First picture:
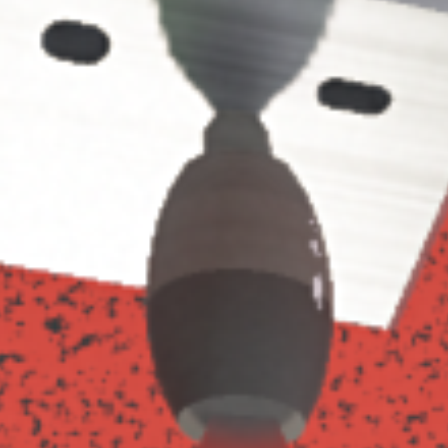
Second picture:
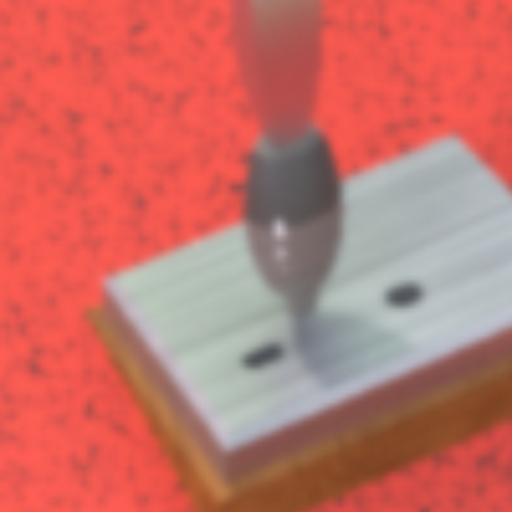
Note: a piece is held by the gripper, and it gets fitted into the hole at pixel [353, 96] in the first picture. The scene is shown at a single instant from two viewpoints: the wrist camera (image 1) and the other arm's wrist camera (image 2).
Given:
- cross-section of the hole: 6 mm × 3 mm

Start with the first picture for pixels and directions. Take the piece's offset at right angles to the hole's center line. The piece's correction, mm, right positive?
9.0 mm
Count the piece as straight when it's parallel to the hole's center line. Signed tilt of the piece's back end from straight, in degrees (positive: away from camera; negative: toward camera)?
+11°
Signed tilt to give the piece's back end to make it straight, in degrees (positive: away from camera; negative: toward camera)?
-11°
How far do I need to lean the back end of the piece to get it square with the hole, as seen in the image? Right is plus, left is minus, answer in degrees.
4°
